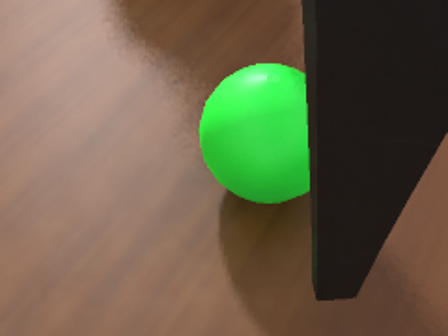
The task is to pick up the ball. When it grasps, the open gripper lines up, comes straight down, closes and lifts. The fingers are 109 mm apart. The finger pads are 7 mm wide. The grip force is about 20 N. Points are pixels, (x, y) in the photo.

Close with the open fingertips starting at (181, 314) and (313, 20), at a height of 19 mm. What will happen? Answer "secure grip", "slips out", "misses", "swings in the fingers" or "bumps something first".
secure grip
